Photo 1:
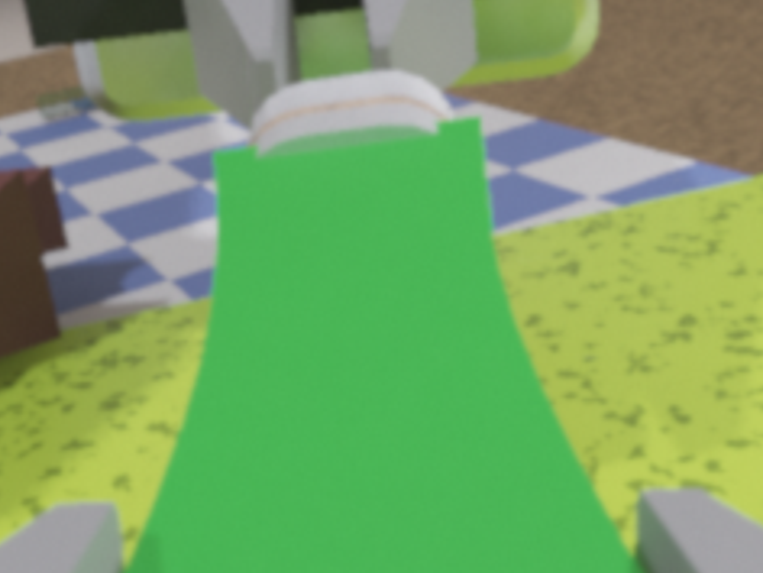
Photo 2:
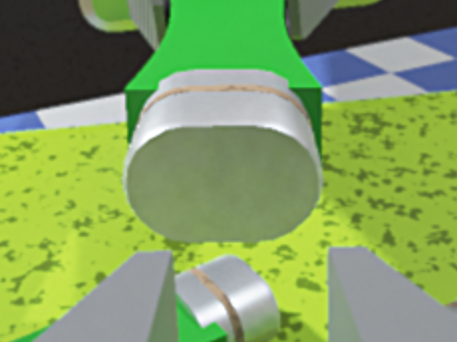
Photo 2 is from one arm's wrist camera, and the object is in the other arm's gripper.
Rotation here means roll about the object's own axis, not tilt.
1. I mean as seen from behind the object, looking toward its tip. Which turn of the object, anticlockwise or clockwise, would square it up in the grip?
clockwise
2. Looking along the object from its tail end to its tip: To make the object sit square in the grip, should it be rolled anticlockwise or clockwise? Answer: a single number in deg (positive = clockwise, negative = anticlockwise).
5.6
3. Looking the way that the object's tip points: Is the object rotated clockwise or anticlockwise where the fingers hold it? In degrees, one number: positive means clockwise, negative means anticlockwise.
-5.6
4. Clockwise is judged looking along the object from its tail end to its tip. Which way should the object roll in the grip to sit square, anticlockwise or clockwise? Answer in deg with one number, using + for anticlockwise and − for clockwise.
-5.6
